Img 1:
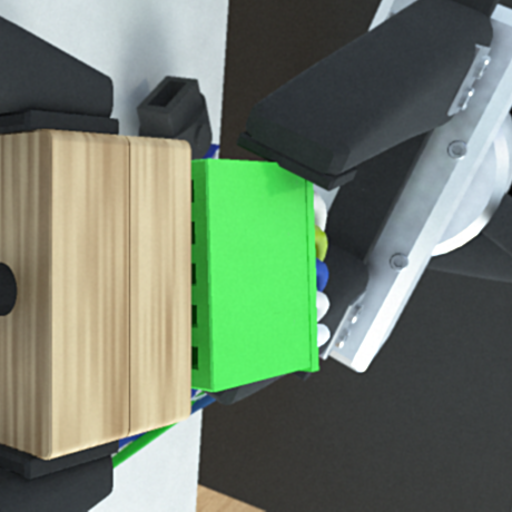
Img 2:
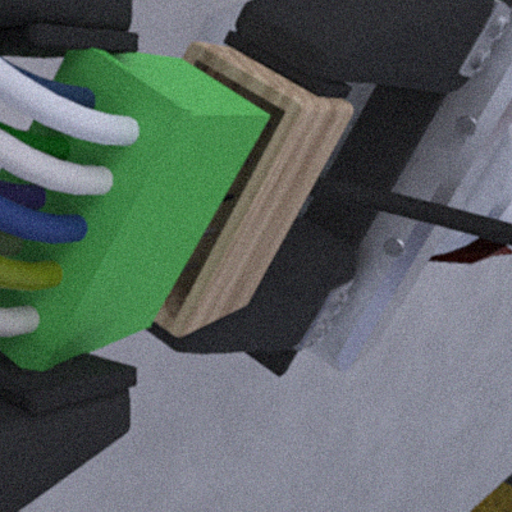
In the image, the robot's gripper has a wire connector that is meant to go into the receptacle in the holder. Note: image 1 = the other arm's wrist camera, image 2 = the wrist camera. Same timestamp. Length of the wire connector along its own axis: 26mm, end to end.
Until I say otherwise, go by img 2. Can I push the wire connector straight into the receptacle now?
Yes. It's lined up and straight, so push it straight in.
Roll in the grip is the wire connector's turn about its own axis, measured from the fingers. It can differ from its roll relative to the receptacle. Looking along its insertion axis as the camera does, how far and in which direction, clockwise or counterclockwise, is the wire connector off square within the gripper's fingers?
It's 31° clockwise off square in the fingers.
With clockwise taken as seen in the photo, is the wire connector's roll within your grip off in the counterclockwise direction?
No
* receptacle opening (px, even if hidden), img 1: (142, 276)
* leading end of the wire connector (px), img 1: (172, 273)
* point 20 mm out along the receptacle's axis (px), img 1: (231, 267)
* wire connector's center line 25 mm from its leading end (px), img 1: (273, 264)
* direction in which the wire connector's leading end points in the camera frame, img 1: [-0.69, 0.00, -0.72]
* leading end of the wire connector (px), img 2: (166, 194)
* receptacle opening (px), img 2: (185, 191)
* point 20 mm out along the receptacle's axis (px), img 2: (113, 202)
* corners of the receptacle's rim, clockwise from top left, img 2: (196, 58), (286, 111), (174, 320), (95, 262)
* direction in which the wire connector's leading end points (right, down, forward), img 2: [0.44, -0.04, 0.90]
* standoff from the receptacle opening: 6.1 mm
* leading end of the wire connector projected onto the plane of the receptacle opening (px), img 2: (186, 191)
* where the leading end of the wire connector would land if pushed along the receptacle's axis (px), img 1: (142, 276)
